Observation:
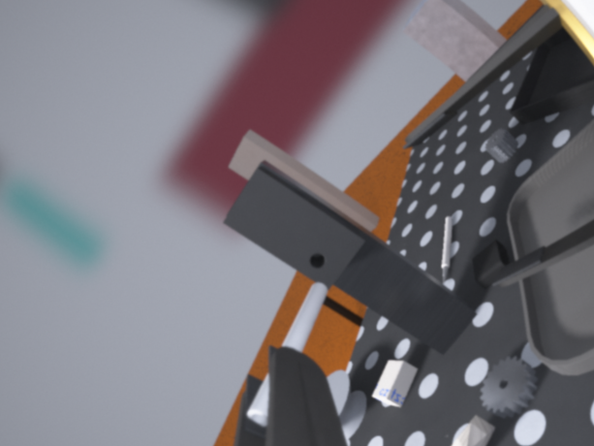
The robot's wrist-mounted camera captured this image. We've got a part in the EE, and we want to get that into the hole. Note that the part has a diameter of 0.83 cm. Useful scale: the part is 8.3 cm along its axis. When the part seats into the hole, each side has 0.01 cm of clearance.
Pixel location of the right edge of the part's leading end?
[327, 289]

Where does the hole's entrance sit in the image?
[317, 260]

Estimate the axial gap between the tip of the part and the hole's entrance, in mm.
33 mm

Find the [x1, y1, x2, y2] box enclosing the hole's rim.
[310, 253, 325, 267]

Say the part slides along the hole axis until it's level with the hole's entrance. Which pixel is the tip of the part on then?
[316, 268]

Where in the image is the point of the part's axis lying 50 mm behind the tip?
[288, 355]

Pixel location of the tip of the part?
[319, 289]

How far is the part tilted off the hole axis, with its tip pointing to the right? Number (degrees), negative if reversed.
18

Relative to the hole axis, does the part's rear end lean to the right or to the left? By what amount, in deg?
left, 18°

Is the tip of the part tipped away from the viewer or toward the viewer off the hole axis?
toward

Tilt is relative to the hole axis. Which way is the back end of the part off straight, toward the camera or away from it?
Away from the camera, by 8°.

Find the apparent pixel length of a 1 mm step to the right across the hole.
1.8

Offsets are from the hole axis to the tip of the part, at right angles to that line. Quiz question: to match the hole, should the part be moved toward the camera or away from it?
Toward it

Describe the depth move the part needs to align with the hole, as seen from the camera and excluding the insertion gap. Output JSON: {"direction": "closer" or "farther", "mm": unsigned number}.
{"direction": "closer", "mm": 5}

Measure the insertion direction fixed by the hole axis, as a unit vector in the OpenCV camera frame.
[-0.01, -0.28, 0.96]

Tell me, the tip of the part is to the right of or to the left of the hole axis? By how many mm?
left, 2 mm

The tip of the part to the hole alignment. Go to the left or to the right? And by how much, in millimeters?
right, 2 mm

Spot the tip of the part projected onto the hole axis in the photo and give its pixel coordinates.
[321, 280]

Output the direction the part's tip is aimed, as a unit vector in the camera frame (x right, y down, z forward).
[0.27, -0.44, 0.86]

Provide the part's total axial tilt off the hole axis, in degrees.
20°
